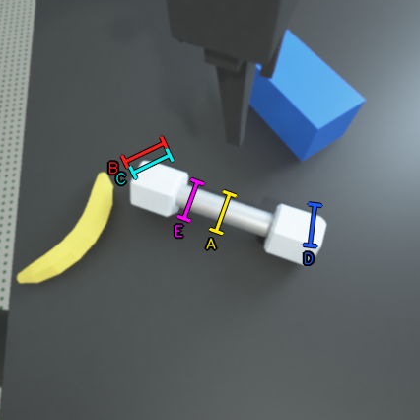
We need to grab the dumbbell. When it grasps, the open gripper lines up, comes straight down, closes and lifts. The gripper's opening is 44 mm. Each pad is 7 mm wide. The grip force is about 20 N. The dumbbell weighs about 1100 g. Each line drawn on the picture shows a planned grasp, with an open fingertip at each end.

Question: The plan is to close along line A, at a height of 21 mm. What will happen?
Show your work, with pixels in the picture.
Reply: Open fingertips: (216, 231) and (229, 193)
Way in: clear.
The fingers overlap it by 15 mm from their tips.
Width at the pads: 23 mm
Once gripped, the pads press on it head-on.
Weight: about 1100 g
Center of mass: (224, 210), 1 mm horizontally from the middle of where it's gripped
The pads can hold that.
Answer: It's held firmly, and lifts cleanly.
